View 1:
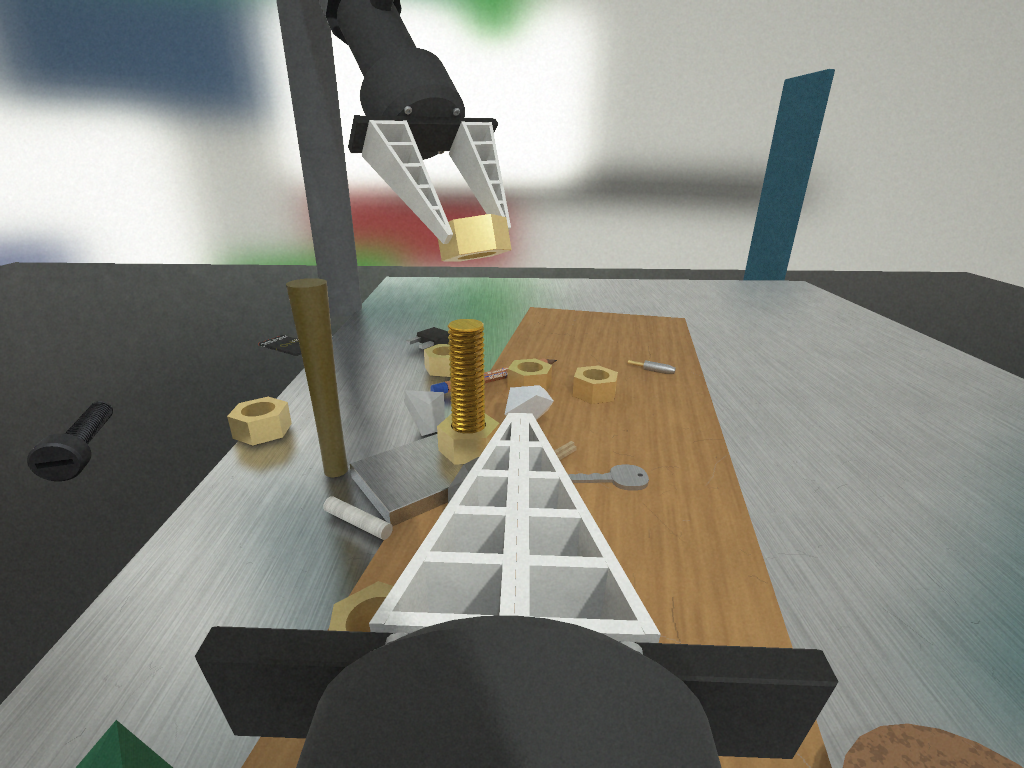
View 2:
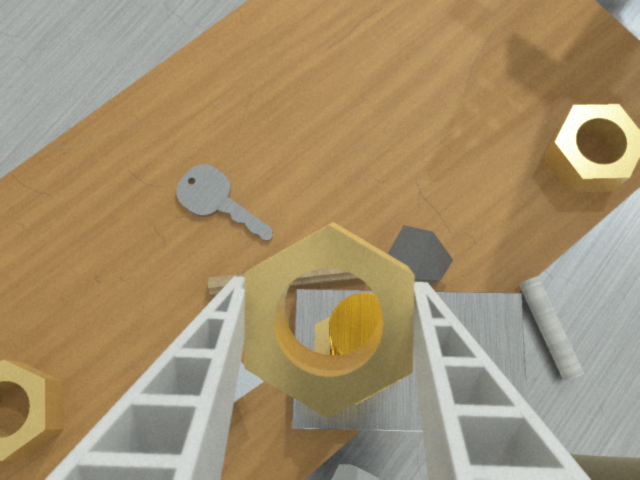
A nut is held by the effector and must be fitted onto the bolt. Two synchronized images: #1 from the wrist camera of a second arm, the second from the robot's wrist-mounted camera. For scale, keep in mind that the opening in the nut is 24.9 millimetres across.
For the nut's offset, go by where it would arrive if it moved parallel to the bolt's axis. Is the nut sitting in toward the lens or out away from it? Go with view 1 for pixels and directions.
out
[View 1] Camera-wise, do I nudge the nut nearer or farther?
nearer
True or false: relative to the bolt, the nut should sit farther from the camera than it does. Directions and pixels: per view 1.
False
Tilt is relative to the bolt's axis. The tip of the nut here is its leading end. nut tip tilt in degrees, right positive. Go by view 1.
9
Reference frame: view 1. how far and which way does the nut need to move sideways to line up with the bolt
7.9 mm left
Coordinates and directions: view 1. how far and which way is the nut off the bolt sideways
7.9 mm right
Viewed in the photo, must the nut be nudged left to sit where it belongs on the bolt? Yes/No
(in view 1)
Yes
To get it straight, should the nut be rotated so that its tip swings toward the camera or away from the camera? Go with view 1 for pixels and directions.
Away from the camera
